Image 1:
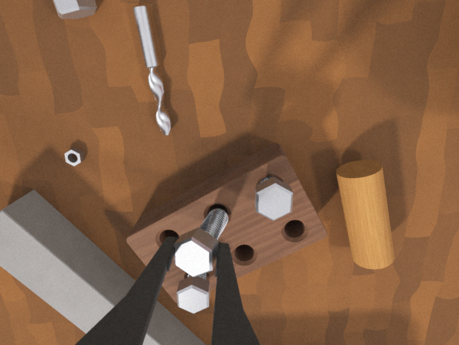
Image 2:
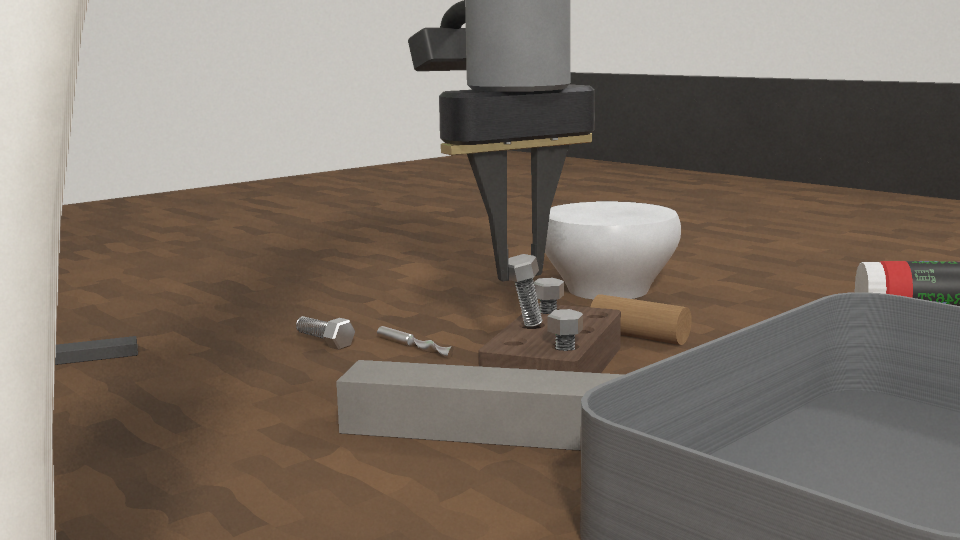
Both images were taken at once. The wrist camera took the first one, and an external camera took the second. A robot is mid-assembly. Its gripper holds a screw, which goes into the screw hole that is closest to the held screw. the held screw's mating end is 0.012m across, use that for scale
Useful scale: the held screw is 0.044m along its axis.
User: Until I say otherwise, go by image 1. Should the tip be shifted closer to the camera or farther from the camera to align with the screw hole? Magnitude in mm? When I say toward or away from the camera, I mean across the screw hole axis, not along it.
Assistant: closer, 1 mm
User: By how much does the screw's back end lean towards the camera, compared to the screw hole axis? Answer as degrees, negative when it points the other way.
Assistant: 1
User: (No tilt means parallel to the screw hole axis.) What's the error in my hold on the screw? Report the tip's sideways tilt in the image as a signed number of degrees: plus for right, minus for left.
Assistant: 13°
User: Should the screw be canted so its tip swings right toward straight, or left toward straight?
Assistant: Left
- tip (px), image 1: [218, 217]
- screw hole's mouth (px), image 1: [217, 214]
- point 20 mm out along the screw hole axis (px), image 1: [215, 232]
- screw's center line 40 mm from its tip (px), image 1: [195, 254]
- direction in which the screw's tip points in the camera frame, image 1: [0.25, -0.30, 0.92]
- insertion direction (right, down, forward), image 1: [0.02, -0.35, 0.94]
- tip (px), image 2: [533, 323]
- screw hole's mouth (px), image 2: [531, 325]
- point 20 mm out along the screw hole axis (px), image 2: [531, 294]
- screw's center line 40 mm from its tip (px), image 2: [520, 265]
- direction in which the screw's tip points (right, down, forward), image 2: [0.22, 0.92, 0.34]
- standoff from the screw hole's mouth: 1 mm
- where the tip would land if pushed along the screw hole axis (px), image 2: [533, 325]
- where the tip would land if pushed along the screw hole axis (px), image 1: [219, 215]
